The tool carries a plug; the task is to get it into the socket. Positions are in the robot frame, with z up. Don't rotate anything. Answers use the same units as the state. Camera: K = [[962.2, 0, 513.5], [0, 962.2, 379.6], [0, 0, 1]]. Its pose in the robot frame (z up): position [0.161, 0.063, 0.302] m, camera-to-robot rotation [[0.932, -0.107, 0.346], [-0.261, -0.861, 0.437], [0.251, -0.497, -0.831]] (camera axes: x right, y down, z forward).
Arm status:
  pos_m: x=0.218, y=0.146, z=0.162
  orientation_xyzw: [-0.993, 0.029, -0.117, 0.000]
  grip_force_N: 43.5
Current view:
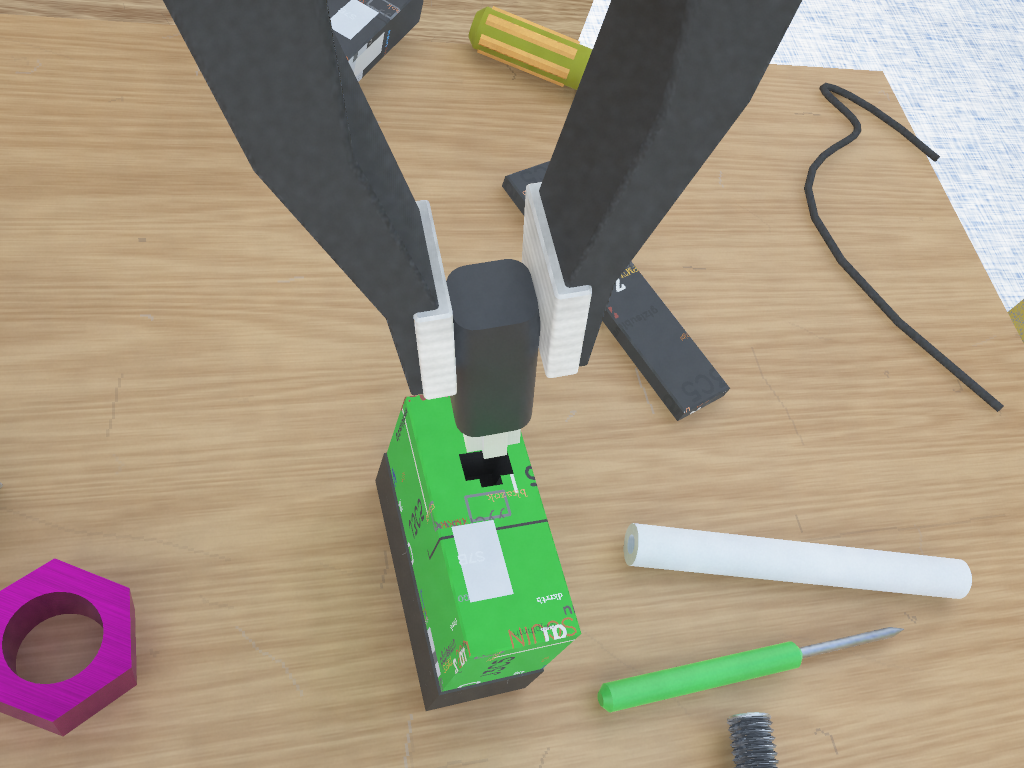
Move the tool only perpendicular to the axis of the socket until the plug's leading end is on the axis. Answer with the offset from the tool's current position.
x=0.004, y=0.001, z=0.000
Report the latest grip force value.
43.5 N
